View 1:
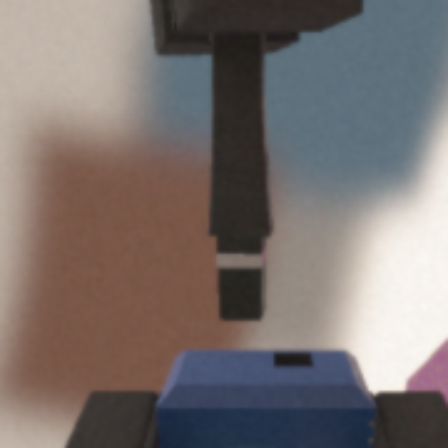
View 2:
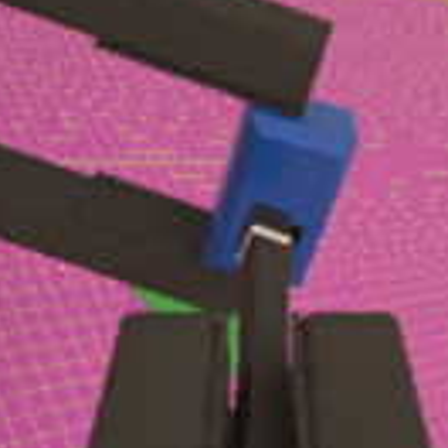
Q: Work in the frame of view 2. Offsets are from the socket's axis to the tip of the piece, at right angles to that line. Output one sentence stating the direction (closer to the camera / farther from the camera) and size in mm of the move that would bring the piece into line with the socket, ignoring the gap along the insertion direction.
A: Move it 9.0 mm farther from the camera.

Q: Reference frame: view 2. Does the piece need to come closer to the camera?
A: No.

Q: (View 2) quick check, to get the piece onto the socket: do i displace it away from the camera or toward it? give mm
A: away from the camera, 9.0 mm

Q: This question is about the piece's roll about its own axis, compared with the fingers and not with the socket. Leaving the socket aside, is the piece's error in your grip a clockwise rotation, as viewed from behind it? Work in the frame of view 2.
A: Yes

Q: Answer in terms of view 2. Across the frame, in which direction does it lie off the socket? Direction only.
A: left
